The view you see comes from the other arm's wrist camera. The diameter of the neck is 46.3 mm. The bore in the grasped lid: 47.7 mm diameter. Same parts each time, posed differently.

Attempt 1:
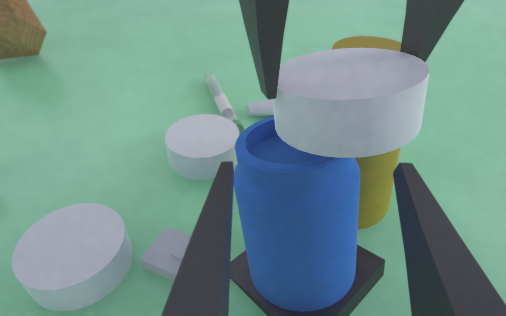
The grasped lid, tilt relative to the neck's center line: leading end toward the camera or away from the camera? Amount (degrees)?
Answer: 0°

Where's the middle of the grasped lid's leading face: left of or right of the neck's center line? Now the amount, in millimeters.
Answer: 19.5 mm right
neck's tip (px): (292, 137)
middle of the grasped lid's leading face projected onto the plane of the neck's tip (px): (343, 139)
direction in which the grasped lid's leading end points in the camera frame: [0.12, 0.84, 0.52]

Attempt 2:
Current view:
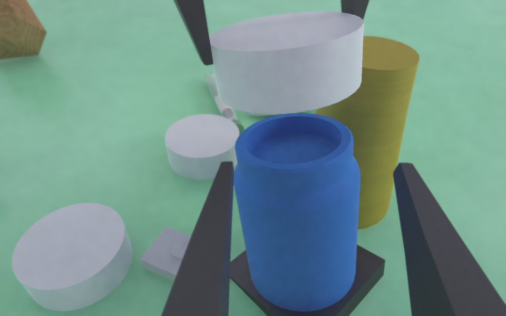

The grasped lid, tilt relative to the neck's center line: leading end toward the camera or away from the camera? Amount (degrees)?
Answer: 0°

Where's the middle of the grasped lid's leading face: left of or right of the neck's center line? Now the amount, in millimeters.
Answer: 0.4 mm left
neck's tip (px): (292, 137)
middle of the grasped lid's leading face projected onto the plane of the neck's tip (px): (291, 137)
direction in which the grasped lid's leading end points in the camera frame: [0.13, 0.84, 0.53]

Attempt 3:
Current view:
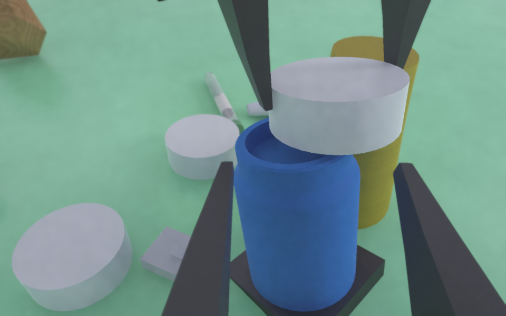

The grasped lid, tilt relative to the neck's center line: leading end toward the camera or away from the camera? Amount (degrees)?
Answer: 1° toward

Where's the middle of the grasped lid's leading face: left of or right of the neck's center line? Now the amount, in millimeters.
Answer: 16.0 mm right
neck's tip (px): (292, 137)
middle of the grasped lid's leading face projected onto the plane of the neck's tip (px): (332, 127)
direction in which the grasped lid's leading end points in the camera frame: [0.08, 0.86, 0.51]
